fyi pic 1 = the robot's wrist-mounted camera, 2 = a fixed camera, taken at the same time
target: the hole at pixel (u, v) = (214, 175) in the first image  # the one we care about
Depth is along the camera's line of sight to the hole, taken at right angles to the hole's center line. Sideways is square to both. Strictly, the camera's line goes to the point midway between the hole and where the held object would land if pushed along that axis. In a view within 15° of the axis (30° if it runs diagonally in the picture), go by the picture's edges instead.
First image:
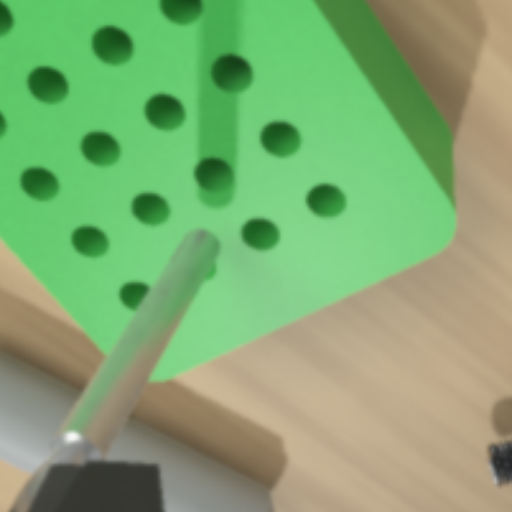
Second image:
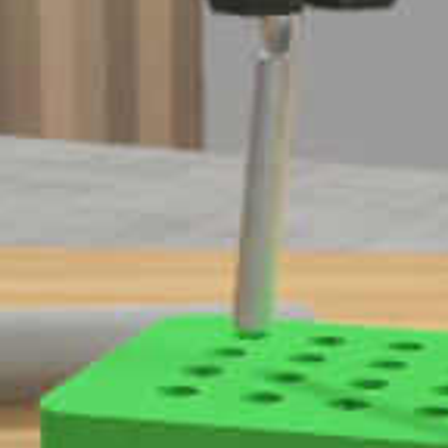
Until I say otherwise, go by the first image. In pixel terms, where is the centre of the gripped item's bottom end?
[203, 242]
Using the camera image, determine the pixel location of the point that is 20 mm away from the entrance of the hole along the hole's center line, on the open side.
[145, 328]
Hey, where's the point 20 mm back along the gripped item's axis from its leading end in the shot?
[101, 411]
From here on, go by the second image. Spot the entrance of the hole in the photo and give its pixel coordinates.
[284, 377]
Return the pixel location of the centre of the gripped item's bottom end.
[250, 329]
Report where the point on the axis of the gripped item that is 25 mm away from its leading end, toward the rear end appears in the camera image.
[278, 41]
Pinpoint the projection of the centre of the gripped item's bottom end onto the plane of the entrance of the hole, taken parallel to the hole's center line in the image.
[250, 365]
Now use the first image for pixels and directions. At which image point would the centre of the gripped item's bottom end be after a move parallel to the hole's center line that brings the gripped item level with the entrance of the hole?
[212, 221]
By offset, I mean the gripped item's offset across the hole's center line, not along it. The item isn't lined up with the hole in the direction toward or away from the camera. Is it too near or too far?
Too far
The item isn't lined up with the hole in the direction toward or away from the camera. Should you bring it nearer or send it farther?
Nearer
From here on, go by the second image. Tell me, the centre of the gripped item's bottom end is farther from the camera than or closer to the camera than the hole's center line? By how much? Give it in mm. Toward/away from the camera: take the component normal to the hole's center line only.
farther, 4.1 mm
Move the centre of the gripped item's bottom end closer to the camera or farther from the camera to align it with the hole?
closer
